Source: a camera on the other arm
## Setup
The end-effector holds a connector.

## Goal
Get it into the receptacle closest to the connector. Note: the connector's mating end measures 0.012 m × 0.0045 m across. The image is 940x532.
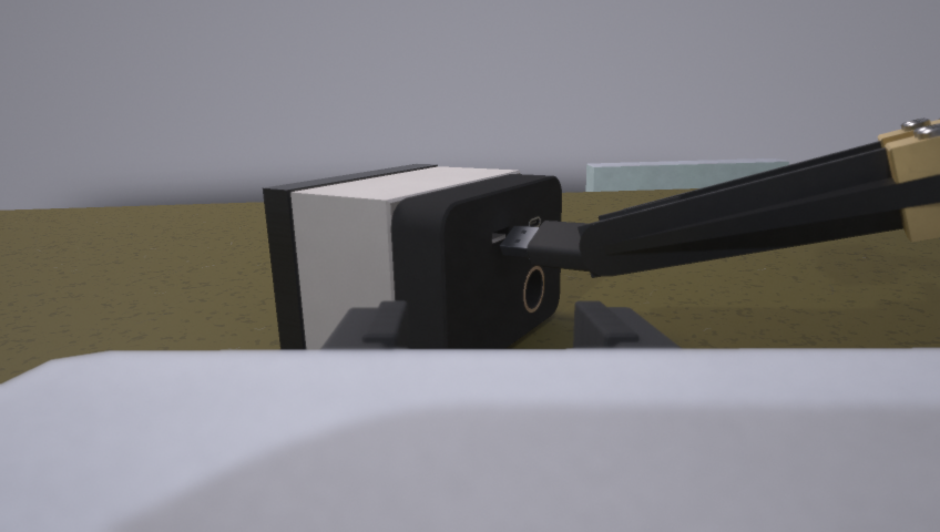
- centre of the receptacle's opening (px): (501, 236)
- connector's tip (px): (508, 240)
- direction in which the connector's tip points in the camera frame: [-0.83, -0.10, 0.55]
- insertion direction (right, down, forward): [-0.85, -0.12, 0.51]
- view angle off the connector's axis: 60°
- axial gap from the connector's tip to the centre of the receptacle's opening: 2.1 mm
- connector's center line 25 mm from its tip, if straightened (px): (573, 247)
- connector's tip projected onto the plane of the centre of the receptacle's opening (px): (503, 239)

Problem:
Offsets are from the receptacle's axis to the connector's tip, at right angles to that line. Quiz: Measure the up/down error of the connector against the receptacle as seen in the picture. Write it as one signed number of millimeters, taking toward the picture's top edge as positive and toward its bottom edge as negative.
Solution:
-1.0 mm

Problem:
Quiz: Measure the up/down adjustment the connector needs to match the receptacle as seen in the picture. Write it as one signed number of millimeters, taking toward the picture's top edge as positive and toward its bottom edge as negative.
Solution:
+1.0 mm

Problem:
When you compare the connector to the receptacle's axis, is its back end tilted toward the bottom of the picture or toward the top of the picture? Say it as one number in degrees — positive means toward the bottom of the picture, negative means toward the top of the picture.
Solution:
-1

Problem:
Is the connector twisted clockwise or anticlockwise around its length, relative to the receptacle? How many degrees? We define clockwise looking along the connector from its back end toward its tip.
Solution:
anticlockwise, 26°

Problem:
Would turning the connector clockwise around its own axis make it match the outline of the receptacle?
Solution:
yes

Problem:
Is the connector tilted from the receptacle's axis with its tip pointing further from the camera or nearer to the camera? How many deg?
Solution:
further, 2°

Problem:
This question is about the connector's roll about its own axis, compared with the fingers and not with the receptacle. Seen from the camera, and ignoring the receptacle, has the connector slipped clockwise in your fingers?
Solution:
No
